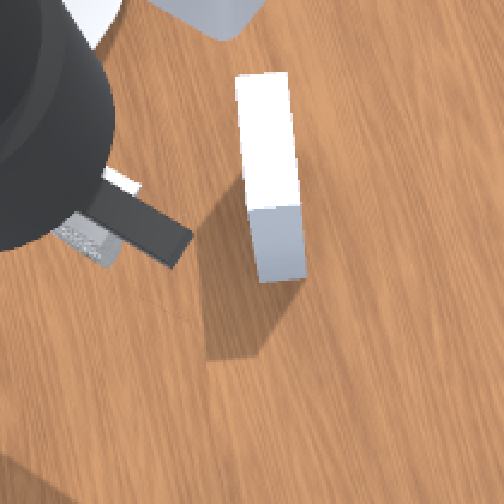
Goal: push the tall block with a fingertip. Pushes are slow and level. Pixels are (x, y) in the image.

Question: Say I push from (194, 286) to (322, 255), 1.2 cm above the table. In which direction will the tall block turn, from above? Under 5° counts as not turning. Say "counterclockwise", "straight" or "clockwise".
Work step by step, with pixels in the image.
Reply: In the image, it goes mostly right.
The center of mass is at (272, 181). Projected to the push's height, it's at (276, 208).
The push's line passes below the center of mass.
Pushing right, below the center of mass, turns it counterclockwise.
Answer: counterclockwise
